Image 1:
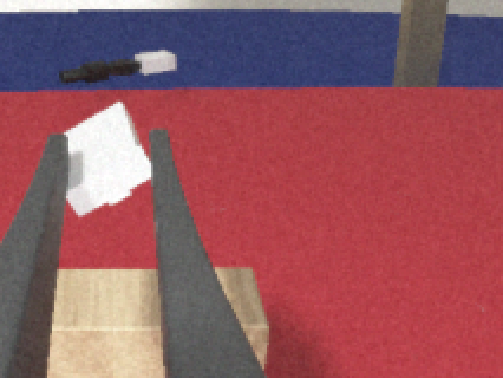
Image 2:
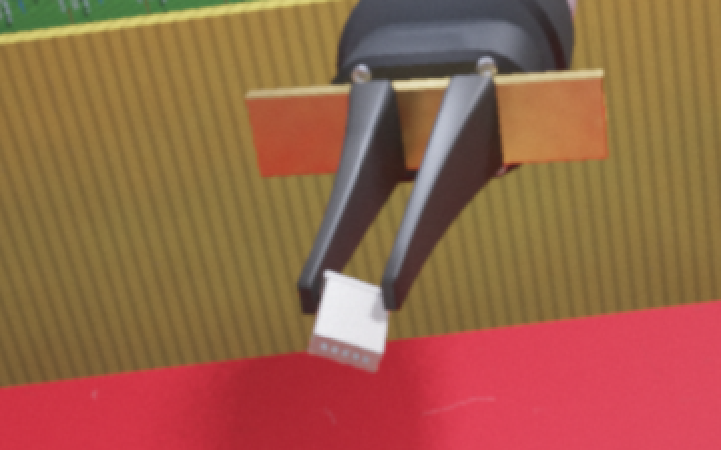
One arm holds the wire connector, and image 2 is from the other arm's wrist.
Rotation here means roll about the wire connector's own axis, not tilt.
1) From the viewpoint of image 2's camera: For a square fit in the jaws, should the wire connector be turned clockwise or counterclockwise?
Counterclockwise
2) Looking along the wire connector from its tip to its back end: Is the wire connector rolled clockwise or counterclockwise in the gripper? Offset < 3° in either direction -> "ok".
Clockwise
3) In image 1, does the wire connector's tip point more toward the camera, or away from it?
Away
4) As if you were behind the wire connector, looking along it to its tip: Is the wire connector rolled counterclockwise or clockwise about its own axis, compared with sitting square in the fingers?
Counterclockwise
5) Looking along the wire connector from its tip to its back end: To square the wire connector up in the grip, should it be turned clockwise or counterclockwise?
Counterclockwise
